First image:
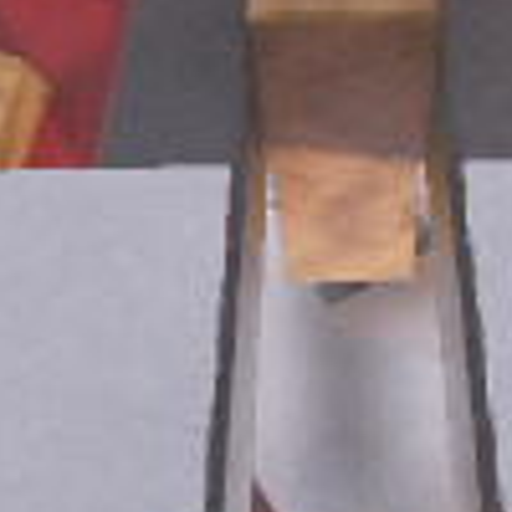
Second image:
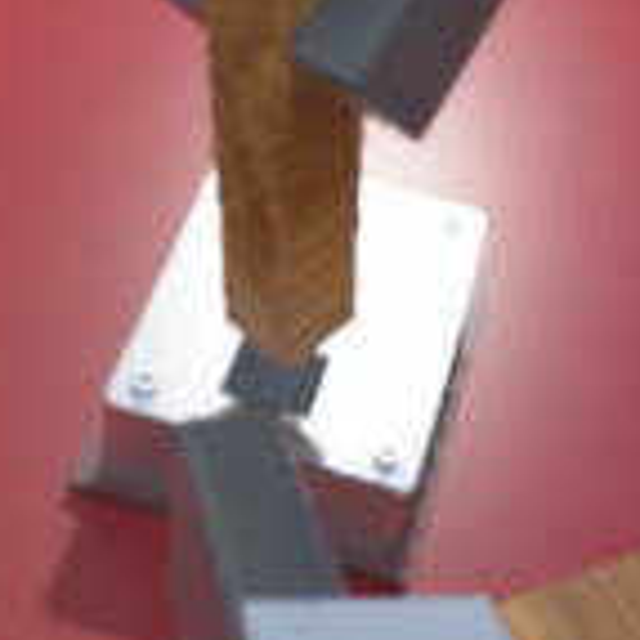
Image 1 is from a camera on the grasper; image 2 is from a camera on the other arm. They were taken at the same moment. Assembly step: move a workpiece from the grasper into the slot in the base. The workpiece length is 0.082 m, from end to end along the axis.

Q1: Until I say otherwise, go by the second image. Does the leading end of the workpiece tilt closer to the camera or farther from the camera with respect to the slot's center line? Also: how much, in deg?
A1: 2° farther
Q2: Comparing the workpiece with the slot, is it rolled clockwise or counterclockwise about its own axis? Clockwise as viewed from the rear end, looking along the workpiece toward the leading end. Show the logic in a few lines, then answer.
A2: Across its leading end, its midline runs from [257, 302] to [323, 346]
Matched to the slot, that would run from [246, 315] to [333, 332]
So it's rolled about 28° clockwise
So: Clockwise
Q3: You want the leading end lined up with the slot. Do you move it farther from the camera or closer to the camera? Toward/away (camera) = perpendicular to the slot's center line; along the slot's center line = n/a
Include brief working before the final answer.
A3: Leading end at [290, 323], slot at [276, 374]
Gap along the axis ≈ 10.0 mm
Pushed straight in, it lands at [281, 368]
Its miss has a component of 6.3 px farther from the camera
Scale that way ≈ 4.35 px/mm
Offset = 6.3 / 4.35 = 1.4 mm
So: Closer
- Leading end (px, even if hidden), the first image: [347, 221]
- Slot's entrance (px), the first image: [352, 223]
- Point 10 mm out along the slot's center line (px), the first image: [344, 208]
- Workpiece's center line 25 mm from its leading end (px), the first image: [346, 155]
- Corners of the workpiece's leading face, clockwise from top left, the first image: [289, 167], [403, 165], [407, 276], [290, 278]
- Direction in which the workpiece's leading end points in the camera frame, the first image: [0.03, 0.37, 0.93]
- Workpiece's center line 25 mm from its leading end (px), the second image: [289, 201]
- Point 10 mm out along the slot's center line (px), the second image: [284, 329]
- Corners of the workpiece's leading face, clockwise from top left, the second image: [226, 325], [287, 280], [353, 322], [292, 369]
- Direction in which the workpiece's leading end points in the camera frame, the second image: [0.16, 0.63, 0.76]
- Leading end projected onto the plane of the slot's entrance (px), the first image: [354, 235]
